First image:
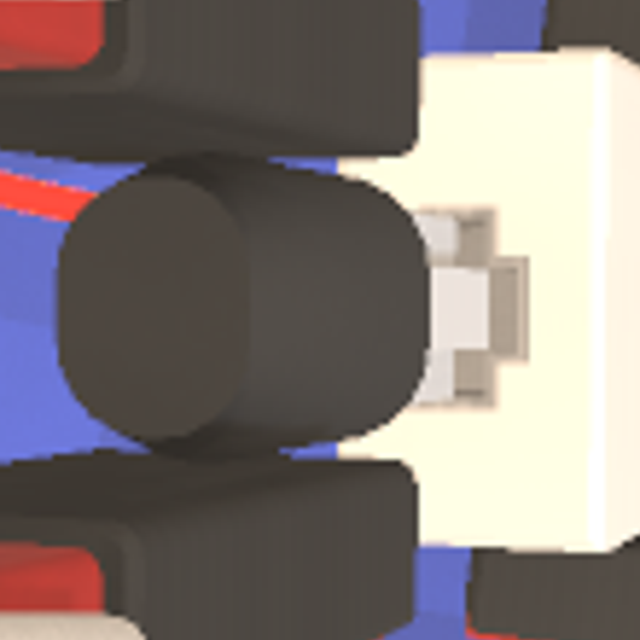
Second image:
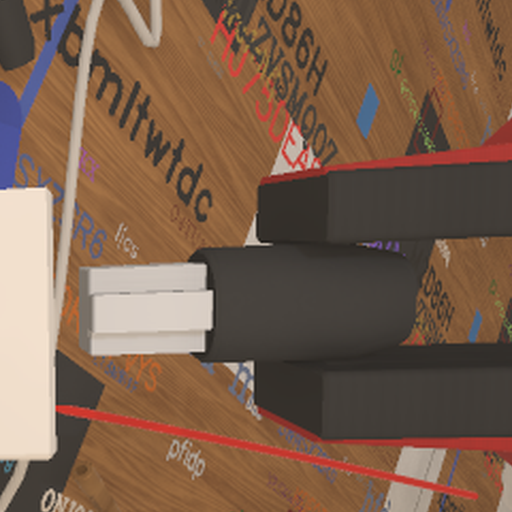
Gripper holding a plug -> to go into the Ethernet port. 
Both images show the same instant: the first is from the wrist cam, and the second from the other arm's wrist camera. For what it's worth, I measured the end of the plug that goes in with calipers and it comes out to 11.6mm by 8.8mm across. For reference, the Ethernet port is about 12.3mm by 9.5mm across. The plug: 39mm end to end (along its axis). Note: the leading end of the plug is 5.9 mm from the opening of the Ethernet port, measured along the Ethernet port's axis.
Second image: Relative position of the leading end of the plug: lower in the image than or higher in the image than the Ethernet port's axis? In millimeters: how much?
0.0 mm
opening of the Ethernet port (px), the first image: (434, 308)
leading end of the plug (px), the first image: (407, 308)
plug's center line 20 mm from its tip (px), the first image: (298, 308)
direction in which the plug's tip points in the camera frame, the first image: [0.37, -0.03, 0.93]
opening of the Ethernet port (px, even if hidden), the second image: (39, 311)
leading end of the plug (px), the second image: (83, 310)
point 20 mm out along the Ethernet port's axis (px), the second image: (190, 306)
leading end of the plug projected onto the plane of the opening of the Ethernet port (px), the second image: (39, 311)
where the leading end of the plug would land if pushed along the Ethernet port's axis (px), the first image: (434, 308)
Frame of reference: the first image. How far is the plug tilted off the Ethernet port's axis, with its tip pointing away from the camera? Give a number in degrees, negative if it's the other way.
0
